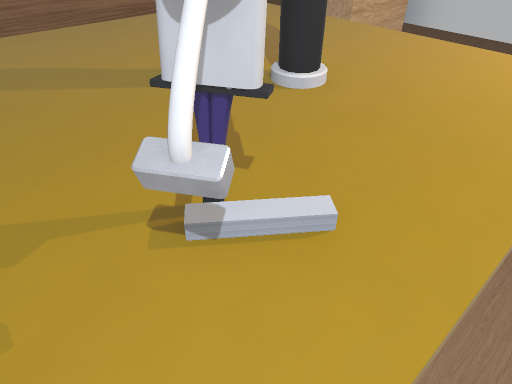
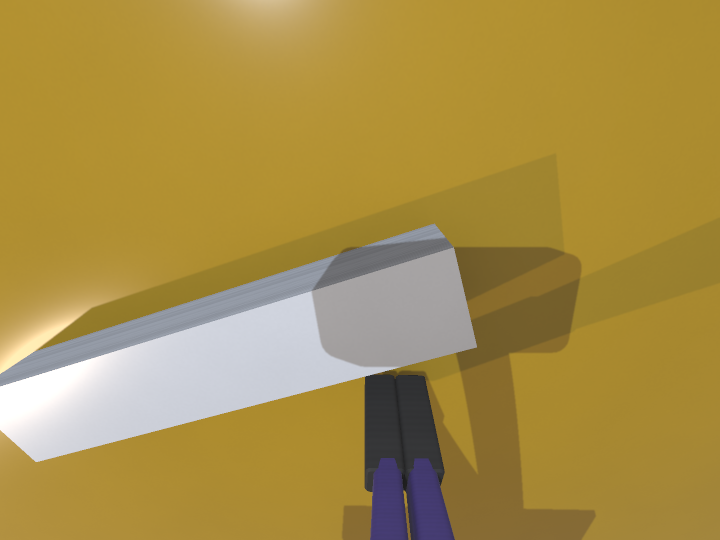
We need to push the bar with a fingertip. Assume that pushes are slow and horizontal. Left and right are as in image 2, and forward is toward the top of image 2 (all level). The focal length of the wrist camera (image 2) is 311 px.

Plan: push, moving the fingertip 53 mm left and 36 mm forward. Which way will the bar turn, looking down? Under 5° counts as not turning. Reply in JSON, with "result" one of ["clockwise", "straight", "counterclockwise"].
{"result": "counterclockwise"}
